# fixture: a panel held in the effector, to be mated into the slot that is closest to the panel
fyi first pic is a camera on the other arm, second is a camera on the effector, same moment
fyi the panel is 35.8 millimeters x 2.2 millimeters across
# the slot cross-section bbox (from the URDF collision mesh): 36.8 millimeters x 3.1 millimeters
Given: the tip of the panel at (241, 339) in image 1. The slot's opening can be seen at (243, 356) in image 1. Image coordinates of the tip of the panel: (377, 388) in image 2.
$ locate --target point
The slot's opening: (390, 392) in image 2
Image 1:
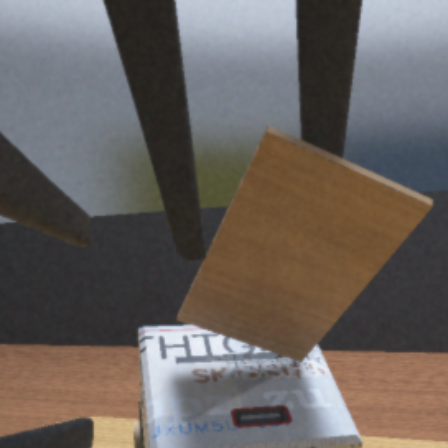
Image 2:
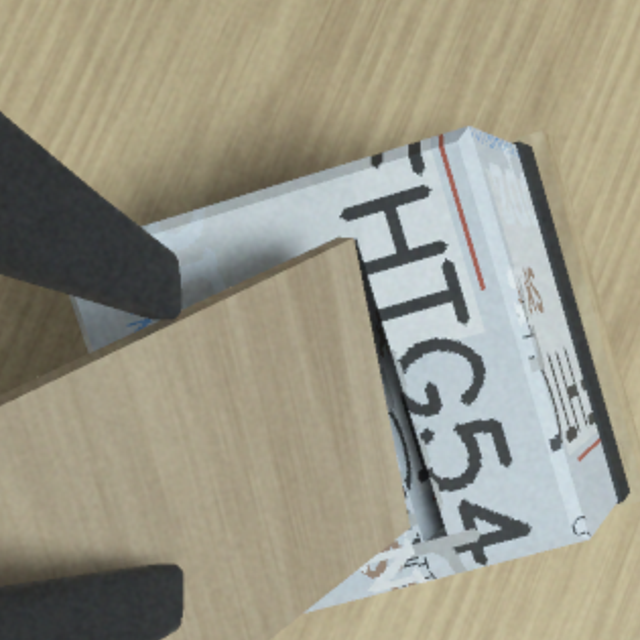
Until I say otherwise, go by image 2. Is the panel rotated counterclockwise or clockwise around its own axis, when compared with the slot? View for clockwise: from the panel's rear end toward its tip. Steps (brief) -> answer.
Across its tip, its midline runs from (346, 236) to (404, 525)
Matched to the slot, that would run from (313, 240) to (435, 526)
So it's rolled about 15° clockwise
So: Clockwise
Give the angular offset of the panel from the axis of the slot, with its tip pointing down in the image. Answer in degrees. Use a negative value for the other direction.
-10
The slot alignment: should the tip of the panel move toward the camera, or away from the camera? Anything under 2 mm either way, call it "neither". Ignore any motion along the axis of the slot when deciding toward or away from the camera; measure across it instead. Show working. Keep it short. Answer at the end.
Image 2: tip at (377, 388), slot at (390, 392)
Image 1: tip at (241, 339), slot at (243, 356)
Let g be the gap along the axis, d the offset away from image 2's camera, and s the offset downward in image 2
s ≈ -0.9 mm
In image 2 it looks 1.3 mm out along the axis: 0.3 g + 0.95 d + 0.01 s = 1.3
In image 1 it looks 4.7 mm out along the axis: 0.81 g - 0.57 d + 0.15 s = 4.7
Solving: g = 5.7 mm, d = -0.4 mm
So: neither
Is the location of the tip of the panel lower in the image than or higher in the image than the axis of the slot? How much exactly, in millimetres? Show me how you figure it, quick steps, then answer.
Tip at (377, 388), slot at (390, 392)
Gap along the axis ≈ 5.7 mm
Pushed straight in, it lands at (391, 384)
Its miss has a component of 7.6 px up in the image
Scale that way ≈ 8.47 px/mm
Offset = 7.6 / 8.47 = 0.9 mm
So: Higher, 0.9 mm
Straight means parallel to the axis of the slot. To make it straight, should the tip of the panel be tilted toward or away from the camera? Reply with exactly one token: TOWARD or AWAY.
AWAY
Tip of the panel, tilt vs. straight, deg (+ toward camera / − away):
25°
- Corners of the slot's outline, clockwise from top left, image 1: (174, 356), (306, 350), (308, 357), (176, 363)
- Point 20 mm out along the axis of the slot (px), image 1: (249, 294)
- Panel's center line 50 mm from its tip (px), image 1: (319, 220)
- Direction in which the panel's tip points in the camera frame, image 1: [-0.42, 0.48, 0.77]
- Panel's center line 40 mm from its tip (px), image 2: (117, 553)
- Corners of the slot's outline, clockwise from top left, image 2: (331, 245), (356, 237), (447, 535), (423, 542)
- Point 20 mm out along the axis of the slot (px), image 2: (334, 410)
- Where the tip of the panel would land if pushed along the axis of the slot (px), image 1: (240, 356)
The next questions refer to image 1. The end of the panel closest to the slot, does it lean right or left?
It leans left.
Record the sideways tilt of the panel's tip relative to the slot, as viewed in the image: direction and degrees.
Left, 16°
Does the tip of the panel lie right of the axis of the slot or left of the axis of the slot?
Left
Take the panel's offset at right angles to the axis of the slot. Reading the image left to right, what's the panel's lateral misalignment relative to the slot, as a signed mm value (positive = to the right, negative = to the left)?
-1.0 mm
